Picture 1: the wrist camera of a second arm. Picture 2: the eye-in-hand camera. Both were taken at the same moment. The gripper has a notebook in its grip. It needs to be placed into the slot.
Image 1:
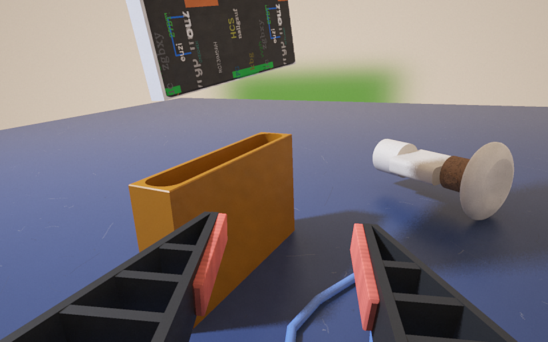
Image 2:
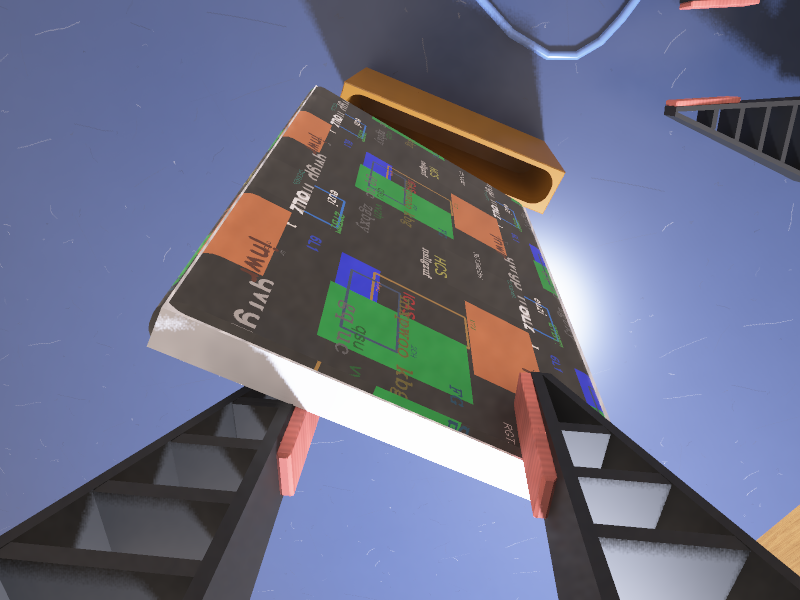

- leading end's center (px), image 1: [236, 78]
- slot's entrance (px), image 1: [226, 154]
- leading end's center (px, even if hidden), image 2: [420, 158]
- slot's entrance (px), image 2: [448, 150]
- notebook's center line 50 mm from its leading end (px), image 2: [420, 220]
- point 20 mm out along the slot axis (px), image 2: [447, 163]
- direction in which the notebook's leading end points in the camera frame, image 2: [0.03, -0.57, 0.82]
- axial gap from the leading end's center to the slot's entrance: 33.2 mm
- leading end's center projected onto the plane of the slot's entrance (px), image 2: [424, 139]
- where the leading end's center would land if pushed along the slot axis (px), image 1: [241, 148]

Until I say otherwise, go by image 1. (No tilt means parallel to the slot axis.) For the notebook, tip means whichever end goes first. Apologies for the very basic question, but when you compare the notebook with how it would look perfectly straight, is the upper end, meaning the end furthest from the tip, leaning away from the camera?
No

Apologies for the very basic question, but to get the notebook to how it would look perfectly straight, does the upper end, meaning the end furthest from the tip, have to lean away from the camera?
Yes

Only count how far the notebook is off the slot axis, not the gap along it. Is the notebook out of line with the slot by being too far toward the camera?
No

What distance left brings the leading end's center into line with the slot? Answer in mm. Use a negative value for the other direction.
7.0

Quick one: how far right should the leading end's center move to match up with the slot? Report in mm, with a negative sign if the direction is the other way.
-7.0

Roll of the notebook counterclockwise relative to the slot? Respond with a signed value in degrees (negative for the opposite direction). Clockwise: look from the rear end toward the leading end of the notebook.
-10

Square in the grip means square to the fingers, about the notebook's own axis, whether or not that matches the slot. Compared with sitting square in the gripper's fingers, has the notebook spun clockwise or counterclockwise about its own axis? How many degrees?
clockwise, 28°

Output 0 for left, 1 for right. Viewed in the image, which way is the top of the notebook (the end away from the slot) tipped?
0

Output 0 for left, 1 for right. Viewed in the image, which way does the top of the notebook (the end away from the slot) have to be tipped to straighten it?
1
